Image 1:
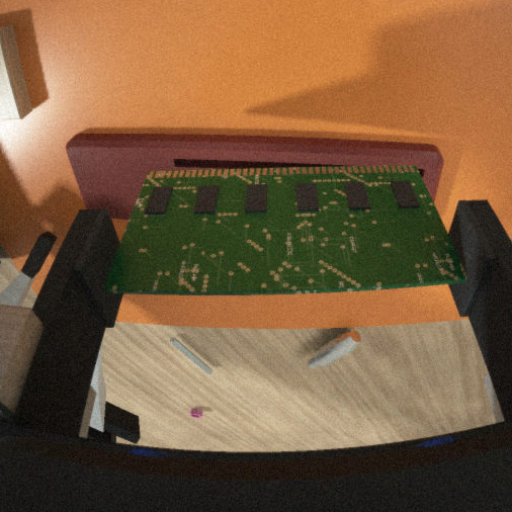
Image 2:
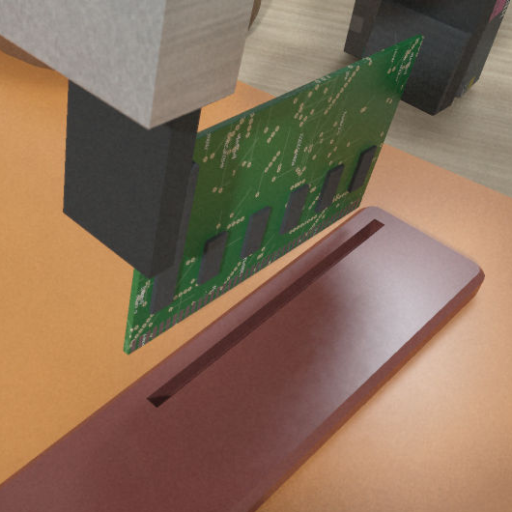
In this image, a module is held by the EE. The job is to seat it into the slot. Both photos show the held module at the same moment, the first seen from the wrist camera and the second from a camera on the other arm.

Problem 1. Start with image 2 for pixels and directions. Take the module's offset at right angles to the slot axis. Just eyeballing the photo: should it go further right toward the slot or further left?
It should go further right.

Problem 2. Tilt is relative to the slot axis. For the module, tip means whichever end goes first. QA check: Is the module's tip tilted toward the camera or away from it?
The tip is tilted 5° toward the camera.

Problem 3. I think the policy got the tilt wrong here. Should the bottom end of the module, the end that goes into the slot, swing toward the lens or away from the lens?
away

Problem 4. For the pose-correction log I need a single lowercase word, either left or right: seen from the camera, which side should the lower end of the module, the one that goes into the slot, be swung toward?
right
